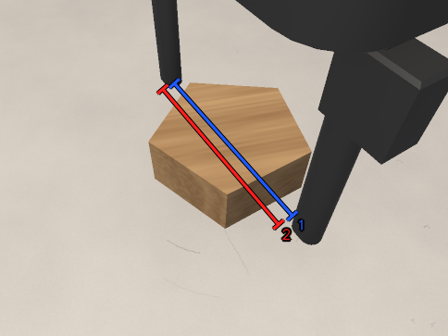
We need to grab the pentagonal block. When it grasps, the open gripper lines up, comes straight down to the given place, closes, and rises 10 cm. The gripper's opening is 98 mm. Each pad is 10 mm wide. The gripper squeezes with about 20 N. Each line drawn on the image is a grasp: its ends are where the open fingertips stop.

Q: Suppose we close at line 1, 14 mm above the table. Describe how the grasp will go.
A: It's held firmly, and lifts cleanly.
